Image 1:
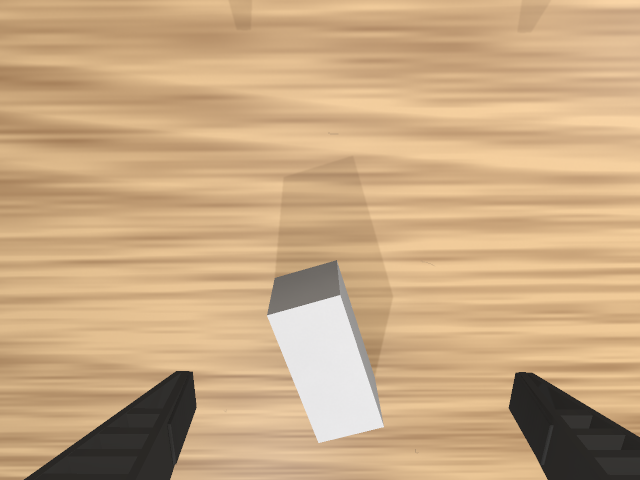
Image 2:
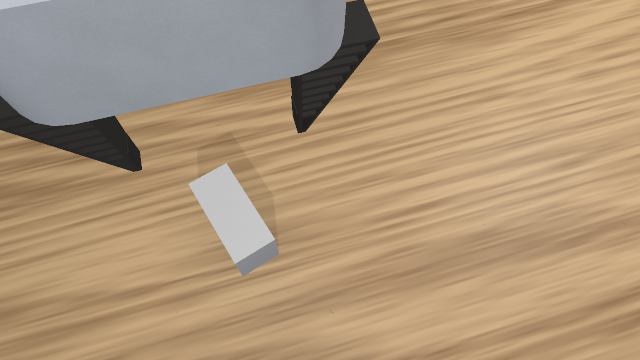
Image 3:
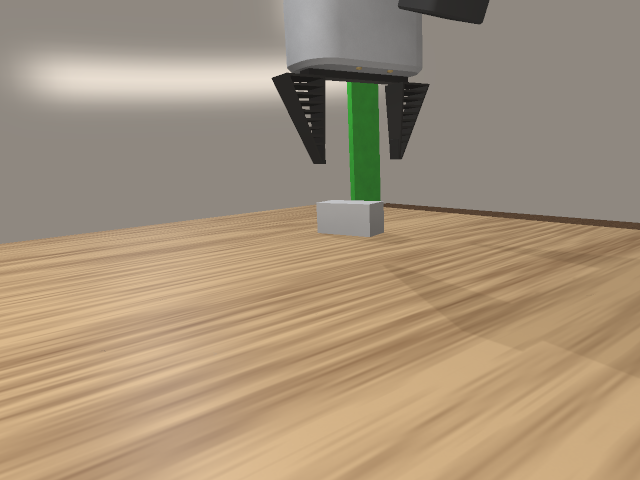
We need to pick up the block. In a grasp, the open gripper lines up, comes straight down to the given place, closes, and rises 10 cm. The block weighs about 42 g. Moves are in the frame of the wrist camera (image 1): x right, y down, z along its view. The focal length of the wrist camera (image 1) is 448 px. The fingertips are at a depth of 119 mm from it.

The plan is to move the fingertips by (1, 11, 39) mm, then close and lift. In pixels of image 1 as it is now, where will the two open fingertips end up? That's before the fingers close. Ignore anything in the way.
(229, 383) and (468, 384)

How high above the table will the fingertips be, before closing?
35 mm

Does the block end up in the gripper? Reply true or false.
false

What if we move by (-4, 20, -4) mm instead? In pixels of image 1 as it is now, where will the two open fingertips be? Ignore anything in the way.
(175, 473) and (503, 473)

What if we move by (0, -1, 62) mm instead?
(238, 336) and (446, 337)

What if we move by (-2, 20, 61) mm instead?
(232, 387) and (441, 387)

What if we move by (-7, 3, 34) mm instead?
(202, 365) and (448, 366)

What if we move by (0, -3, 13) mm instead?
(207, 364) and (492, 365)

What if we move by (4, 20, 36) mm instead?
(234, 412) and (477, 412)
